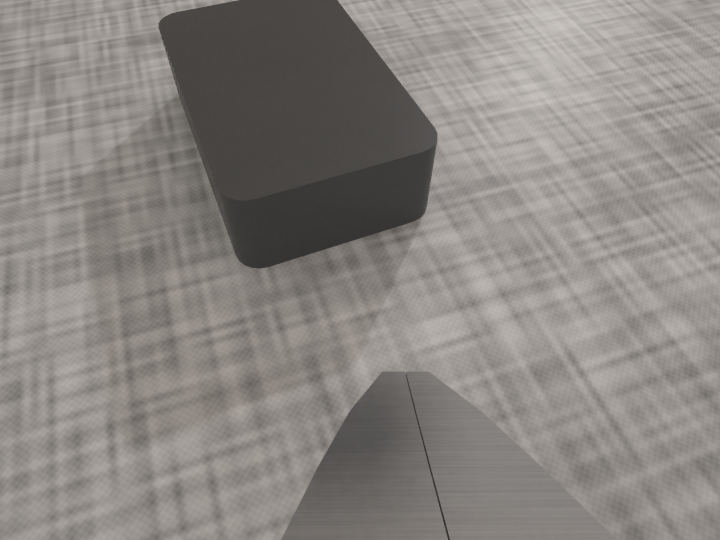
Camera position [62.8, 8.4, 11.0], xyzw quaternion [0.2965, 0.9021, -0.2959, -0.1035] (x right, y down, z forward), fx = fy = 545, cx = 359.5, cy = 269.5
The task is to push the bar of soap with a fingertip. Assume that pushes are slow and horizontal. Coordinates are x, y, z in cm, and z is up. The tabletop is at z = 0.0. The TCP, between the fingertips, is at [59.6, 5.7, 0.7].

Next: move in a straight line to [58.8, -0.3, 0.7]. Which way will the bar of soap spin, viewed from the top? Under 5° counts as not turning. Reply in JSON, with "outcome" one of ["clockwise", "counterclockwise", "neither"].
{"outcome": "clockwise"}

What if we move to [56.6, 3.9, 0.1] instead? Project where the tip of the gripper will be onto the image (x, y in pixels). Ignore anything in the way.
[450, 291]

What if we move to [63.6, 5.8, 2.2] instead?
[201, 533]
